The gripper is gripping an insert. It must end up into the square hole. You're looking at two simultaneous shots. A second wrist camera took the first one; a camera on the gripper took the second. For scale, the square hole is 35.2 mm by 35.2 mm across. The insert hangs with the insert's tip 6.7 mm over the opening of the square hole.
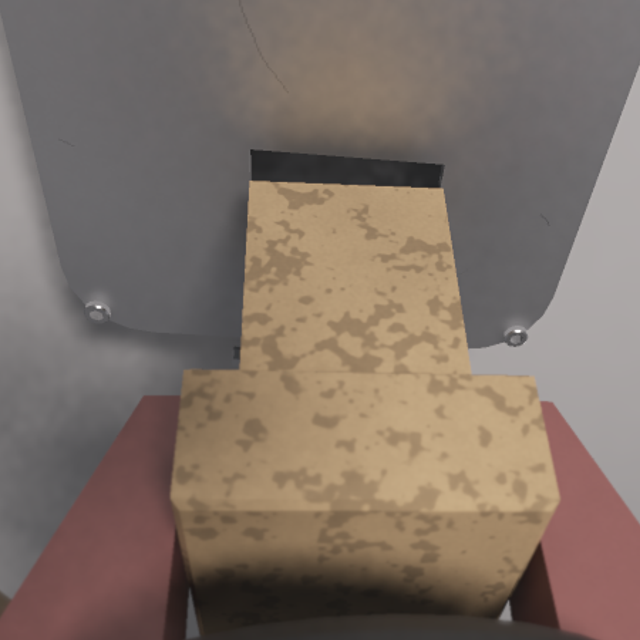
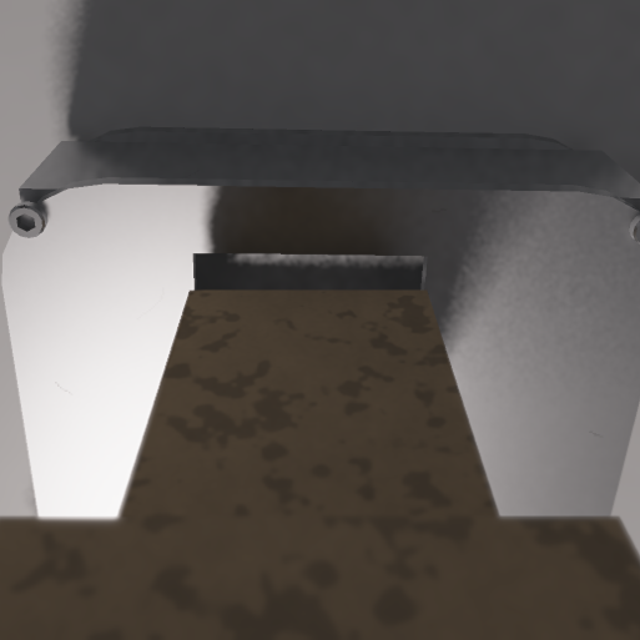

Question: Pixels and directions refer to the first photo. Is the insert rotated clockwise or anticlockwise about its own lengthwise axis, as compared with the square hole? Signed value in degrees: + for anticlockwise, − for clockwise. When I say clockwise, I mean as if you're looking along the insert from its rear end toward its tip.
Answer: 1.4

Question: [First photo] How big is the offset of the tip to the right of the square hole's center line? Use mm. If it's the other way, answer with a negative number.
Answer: 0.1

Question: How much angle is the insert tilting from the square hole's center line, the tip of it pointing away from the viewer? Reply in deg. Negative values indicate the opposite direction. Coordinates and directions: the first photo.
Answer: -2.7

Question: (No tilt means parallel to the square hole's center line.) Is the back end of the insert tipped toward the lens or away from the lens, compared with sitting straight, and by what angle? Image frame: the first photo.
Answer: Away from the lens, 2.7°

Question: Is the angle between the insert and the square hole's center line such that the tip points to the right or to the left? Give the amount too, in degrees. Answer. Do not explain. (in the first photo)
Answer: Left, 1.0°

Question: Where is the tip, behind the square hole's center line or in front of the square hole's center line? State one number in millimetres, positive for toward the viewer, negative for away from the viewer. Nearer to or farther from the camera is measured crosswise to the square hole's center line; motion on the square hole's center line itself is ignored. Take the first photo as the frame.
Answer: 1.1

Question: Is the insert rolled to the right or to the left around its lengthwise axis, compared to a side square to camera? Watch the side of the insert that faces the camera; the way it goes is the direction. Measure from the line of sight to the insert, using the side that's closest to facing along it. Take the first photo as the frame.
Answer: Right

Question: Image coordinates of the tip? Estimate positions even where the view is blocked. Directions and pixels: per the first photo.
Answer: (341, 255)

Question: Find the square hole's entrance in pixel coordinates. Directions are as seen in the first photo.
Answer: (340, 237)

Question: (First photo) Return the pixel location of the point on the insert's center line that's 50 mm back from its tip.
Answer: (351, 473)

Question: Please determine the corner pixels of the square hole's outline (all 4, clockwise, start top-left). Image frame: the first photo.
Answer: (249, 149), (445, 164), (415, 310), (251, 300)

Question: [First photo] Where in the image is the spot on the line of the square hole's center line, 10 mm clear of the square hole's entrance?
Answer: (341, 270)

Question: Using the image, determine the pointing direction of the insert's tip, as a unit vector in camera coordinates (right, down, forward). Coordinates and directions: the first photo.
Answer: [-0.05, -0.83, 0.56]

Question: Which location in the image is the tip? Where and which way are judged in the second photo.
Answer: (308, 384)

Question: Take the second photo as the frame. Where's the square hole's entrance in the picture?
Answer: (307, 352)

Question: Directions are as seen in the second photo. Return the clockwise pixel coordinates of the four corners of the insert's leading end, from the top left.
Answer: (199, 293), (416, 293), (406, 468), (209, 468)

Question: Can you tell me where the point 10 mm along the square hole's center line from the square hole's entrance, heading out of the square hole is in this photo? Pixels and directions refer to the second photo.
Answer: (309, 393)

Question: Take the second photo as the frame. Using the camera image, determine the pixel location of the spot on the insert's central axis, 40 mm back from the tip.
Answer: (308, 625)

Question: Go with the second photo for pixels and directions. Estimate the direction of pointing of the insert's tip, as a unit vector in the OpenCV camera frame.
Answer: [0.00, -0.35, 0.94]

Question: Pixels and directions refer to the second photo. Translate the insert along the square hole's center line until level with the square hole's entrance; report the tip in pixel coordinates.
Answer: (307, 358)

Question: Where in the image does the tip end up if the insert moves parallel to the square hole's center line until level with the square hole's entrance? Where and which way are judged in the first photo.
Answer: (341, 233)

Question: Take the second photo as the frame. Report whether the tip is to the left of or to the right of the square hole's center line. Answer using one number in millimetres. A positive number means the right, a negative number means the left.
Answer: -0.1
